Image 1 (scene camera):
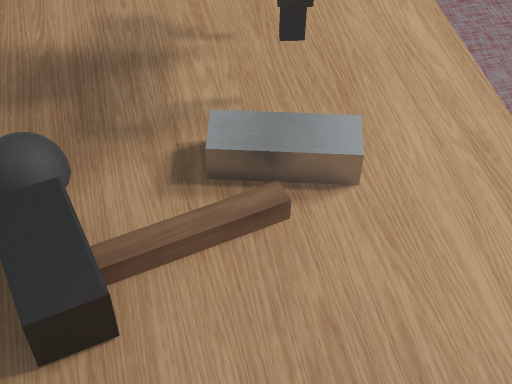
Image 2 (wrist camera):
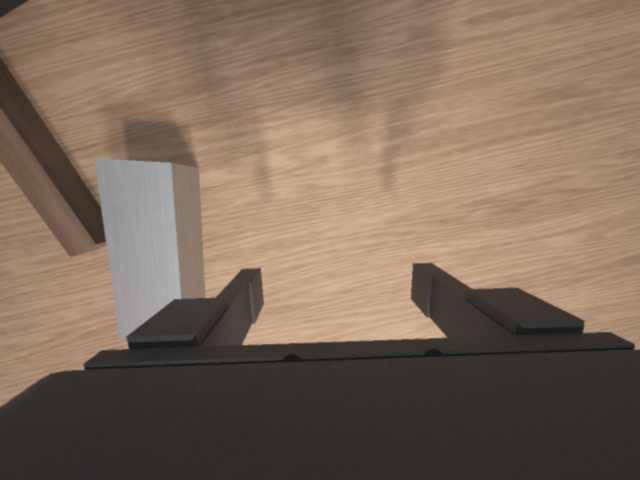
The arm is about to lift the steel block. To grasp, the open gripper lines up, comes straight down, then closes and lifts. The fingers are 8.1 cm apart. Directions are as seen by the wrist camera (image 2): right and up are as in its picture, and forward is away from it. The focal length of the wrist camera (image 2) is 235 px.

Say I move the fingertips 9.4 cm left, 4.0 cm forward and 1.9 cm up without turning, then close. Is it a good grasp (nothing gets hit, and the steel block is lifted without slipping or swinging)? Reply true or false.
false

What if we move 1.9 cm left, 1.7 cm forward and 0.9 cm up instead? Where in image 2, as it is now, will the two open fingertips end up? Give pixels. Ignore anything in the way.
(238, 265) and (369, 261)

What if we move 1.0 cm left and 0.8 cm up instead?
(244, 270) and (392, 265)

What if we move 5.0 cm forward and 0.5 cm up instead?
(278, 266) and (385, 263)
